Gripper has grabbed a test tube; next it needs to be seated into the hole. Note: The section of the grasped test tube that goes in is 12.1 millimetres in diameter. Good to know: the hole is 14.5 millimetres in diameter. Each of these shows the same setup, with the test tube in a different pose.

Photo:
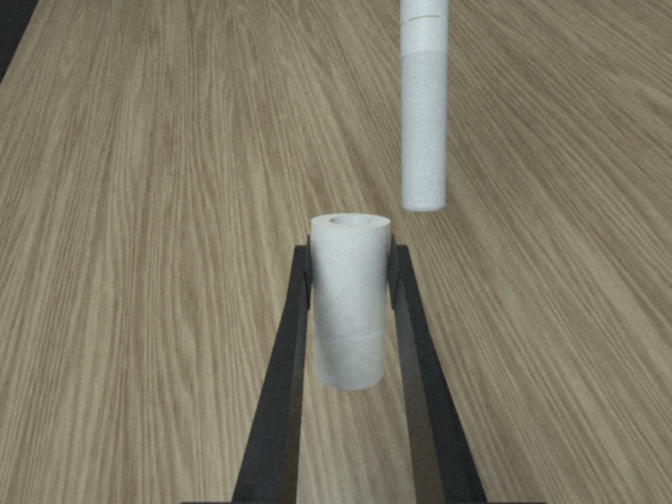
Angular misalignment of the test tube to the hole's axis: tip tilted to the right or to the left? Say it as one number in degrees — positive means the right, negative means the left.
3.0
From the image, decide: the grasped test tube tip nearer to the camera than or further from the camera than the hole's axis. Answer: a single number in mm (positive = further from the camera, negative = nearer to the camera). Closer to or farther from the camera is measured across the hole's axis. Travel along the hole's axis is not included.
-19
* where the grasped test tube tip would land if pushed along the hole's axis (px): (421, 235)
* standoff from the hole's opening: 8 mm

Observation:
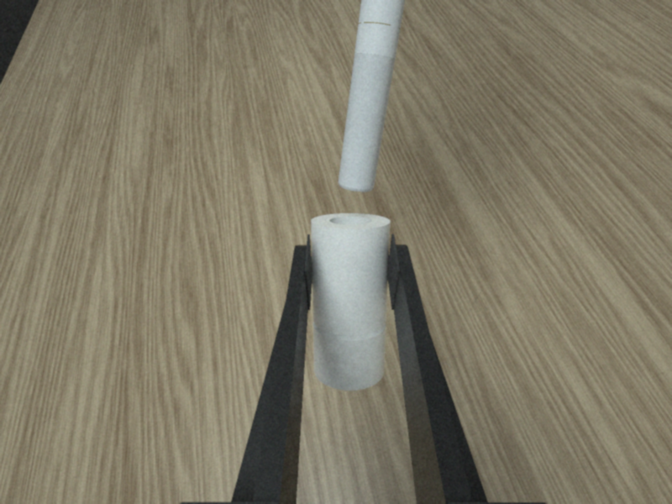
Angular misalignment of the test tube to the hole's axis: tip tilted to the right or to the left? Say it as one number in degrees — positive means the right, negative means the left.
-7.5
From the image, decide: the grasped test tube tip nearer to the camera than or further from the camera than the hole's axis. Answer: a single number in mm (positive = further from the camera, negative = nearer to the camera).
1
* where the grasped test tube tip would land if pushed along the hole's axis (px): (355, 220)
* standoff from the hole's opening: 11 mm

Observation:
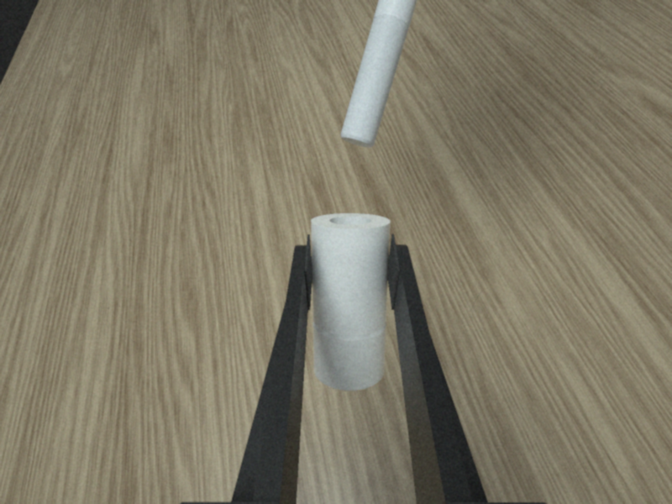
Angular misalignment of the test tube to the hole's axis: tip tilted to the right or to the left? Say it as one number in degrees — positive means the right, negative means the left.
-15.9
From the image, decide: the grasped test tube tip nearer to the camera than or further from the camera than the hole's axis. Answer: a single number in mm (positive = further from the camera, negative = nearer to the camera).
9
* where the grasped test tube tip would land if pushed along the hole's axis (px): (355, 215)
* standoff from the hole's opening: 26 mm

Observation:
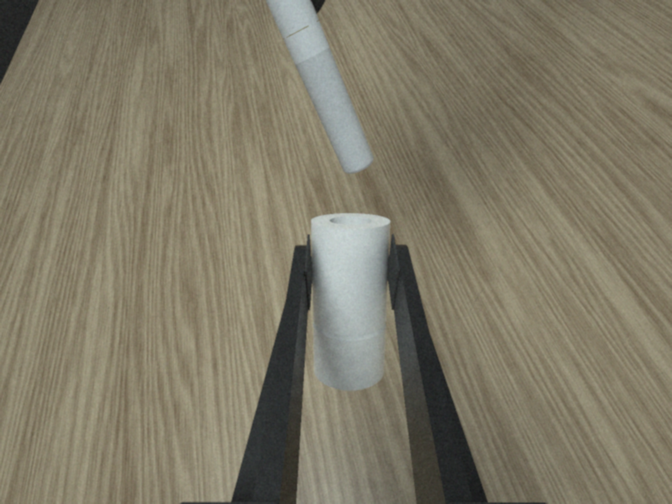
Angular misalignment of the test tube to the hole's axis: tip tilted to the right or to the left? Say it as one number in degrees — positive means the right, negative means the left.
23.2
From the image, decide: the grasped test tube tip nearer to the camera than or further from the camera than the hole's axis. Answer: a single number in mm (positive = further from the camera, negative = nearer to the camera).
15
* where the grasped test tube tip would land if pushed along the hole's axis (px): (358, 212)
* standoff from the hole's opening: 17 mm

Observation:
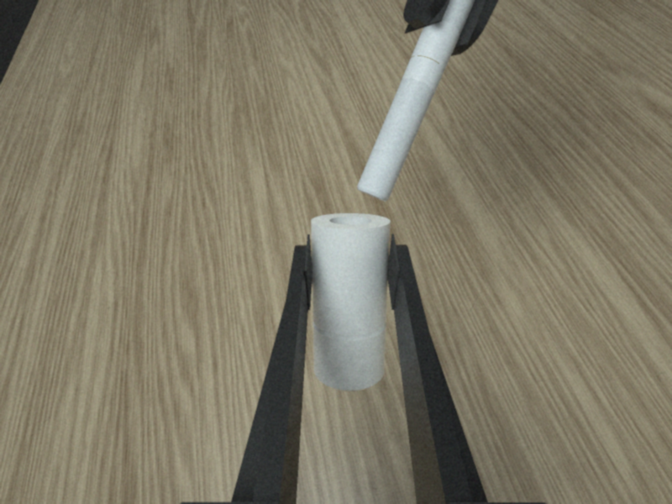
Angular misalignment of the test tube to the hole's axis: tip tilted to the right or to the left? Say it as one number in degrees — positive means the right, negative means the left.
-22.1
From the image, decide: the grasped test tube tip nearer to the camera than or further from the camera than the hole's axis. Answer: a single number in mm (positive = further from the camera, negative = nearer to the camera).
8
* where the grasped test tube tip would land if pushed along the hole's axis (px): (371, 216)
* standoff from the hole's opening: 8 mm

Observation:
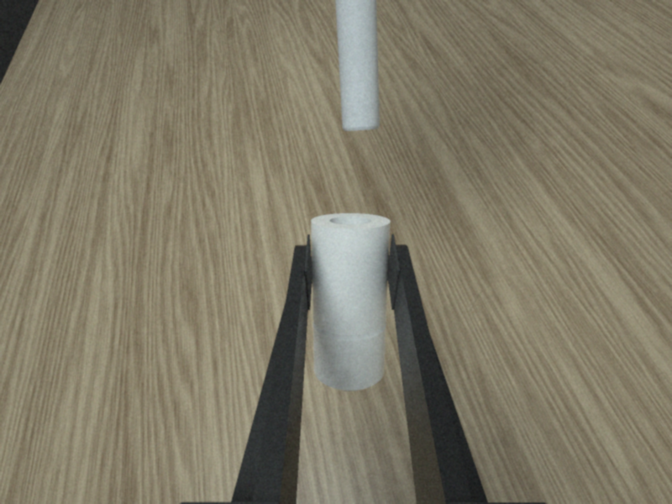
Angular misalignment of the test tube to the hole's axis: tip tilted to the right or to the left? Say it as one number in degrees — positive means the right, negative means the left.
3.5
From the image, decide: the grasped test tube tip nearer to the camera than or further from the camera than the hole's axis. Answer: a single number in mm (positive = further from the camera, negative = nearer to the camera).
2
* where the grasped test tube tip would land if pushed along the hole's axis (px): (359, 219)
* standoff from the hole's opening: 30 mm

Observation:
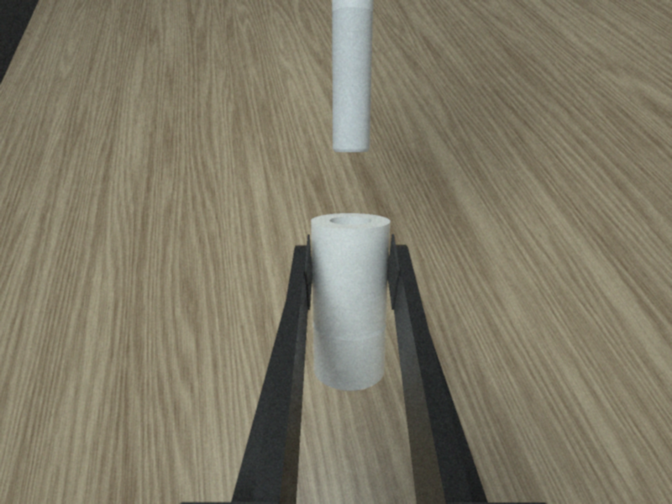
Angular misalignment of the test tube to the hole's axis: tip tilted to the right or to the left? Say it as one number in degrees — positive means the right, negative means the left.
0.0
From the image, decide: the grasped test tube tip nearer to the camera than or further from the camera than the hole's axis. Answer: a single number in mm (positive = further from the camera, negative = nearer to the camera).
0
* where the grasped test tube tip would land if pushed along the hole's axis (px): (350, 220)
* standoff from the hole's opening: 23 mm

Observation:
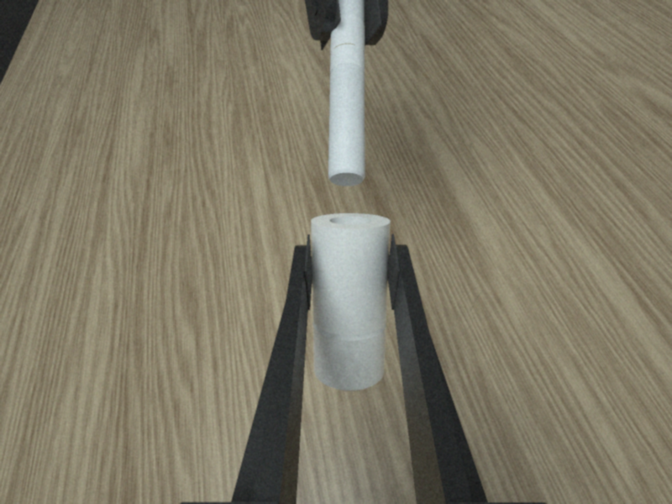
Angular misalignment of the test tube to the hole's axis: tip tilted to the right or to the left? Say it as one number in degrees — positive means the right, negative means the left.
0.1
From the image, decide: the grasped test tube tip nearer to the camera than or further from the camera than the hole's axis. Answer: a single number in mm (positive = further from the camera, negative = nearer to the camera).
-2
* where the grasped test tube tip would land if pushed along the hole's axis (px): (346, 221)
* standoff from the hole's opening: 14 mm
